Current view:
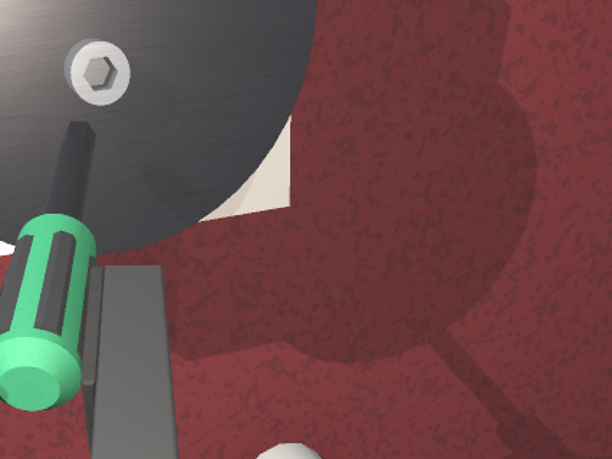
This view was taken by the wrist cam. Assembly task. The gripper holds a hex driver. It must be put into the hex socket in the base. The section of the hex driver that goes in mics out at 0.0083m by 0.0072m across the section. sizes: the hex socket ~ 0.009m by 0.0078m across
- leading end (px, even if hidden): [80, 134]
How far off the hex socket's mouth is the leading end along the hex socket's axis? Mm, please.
Hard to tell when looking along the axis: probably 0 to 13 mm. A look from the side would help.
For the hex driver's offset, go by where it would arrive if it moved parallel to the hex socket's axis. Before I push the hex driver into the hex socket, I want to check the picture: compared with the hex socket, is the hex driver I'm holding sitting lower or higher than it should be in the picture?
lower
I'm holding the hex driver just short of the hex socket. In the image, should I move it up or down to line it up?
up
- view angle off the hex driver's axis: 24 degrees
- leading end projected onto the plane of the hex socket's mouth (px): [76, 129]
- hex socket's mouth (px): [100, 73]
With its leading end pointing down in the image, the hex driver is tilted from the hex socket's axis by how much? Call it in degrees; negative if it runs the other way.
-12
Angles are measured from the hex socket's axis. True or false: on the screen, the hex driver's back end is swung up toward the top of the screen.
False
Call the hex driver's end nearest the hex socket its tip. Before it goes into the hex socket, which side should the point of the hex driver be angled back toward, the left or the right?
It should be angled back toward the left.
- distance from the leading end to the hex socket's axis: 15.2 mm
